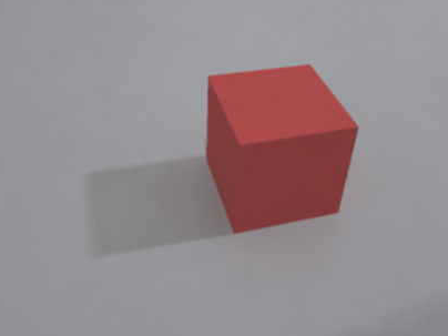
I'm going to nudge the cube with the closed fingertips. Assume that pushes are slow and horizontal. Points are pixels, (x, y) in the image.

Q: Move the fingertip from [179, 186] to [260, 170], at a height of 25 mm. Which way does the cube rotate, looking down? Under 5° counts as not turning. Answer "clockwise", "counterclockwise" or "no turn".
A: counterclockwise
